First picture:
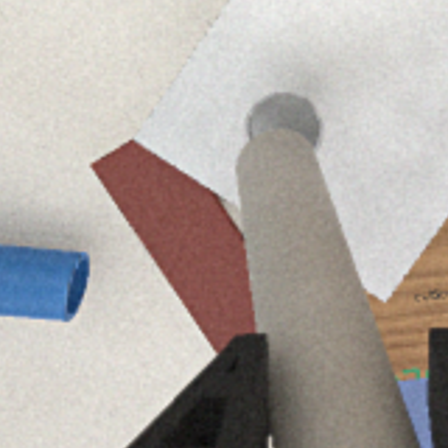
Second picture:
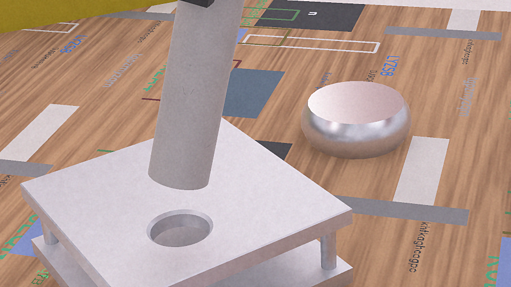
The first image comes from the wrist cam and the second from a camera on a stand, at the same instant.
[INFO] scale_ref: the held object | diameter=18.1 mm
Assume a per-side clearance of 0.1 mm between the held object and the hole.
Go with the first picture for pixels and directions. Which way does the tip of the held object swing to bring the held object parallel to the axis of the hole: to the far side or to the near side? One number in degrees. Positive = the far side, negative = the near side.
7
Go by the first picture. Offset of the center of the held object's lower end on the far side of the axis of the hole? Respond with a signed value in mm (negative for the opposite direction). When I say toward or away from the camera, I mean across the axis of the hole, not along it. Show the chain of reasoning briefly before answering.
The first picture: tip at x=276, y=165, hole at x=283, y=131
The second picture: tip at x=178, y=176, hole at x=179, y=227
Let g be the gap along the axis, d the offset away from the first picture's camera, and s the offset to the right in the first picture
s ≈ 0.4 mm
In the first picture it looks 7.5 mm out along the axis: 0.34 g + 0.94 d = 7.5
In the second picture it looks 14.8 mm out along the axis: 0.83 g - 0.39 d + 0.39 s = 14.8
Solving: g = 18.3 mm, d = 1.4 mm
Answer: 1.4
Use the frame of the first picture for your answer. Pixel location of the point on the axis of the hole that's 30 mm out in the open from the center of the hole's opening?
x=270, y=180
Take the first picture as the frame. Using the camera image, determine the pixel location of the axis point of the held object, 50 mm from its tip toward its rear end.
x=320, y=344
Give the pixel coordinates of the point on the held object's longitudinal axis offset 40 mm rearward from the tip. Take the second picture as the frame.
x=202, y=47
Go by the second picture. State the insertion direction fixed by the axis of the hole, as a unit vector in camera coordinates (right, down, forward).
[0.06, 0.87, 0.49]
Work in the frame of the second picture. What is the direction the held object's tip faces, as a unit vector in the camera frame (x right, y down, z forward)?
[-0.20, 0.92, 0.35]
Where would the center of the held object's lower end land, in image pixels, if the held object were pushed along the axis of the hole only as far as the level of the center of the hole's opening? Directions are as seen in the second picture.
x=184, y=228
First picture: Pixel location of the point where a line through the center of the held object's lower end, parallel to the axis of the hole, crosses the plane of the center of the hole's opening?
x=283, y=136
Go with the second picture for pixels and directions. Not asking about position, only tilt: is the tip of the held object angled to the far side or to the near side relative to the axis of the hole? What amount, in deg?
Near side, 7 degrees
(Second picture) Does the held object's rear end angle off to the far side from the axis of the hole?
Yes
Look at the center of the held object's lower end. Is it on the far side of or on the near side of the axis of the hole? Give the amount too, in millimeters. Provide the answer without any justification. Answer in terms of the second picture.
Near side, 0.7 mm
